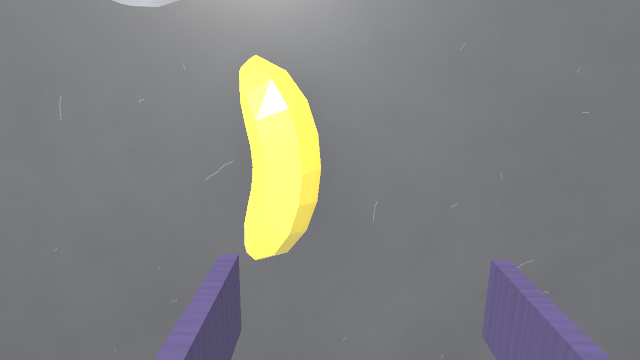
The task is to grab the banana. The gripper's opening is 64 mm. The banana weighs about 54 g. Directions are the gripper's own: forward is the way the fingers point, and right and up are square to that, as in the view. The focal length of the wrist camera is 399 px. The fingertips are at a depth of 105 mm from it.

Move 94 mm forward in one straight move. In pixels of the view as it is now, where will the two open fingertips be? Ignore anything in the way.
(281, 194) and (411, 196)

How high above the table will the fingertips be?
15 mm

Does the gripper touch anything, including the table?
Yes
